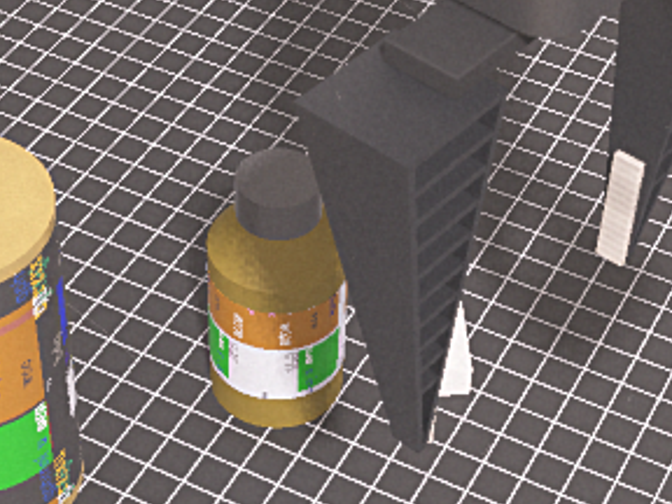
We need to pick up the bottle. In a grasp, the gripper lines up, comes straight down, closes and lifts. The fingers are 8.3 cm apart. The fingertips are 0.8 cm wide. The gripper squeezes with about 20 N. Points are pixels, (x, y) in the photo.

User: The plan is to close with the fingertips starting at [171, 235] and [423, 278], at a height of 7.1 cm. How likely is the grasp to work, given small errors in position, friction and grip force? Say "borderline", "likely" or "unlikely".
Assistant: unlikely
